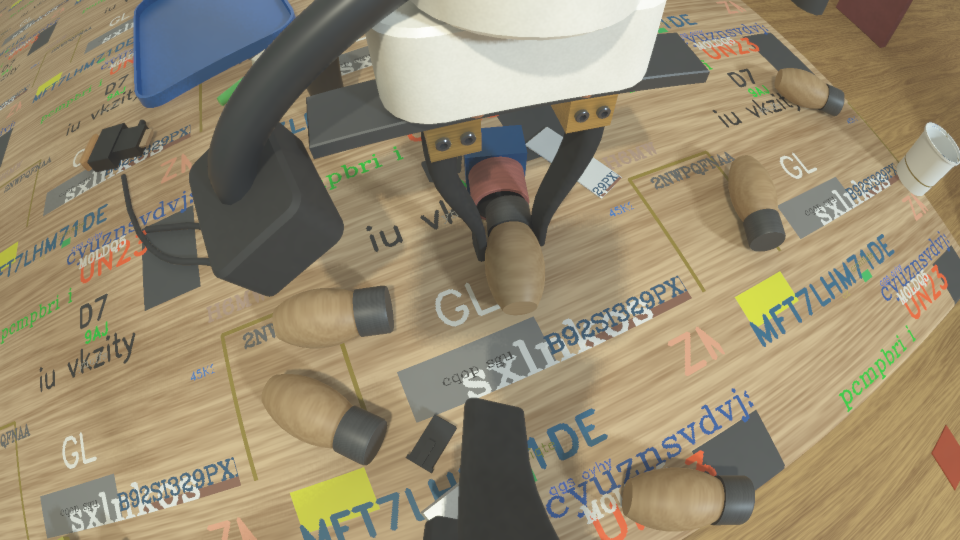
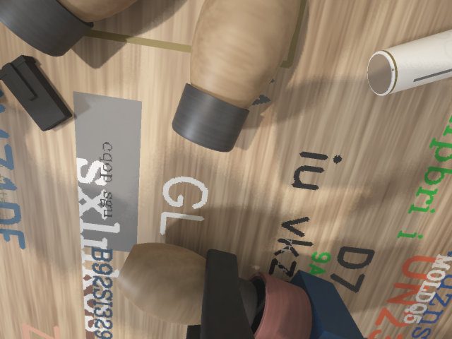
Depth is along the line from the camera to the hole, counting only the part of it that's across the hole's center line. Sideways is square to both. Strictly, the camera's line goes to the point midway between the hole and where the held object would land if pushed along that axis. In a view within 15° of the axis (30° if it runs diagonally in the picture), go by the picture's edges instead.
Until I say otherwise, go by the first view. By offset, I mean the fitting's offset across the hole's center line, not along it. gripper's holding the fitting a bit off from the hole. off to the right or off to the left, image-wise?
to the right
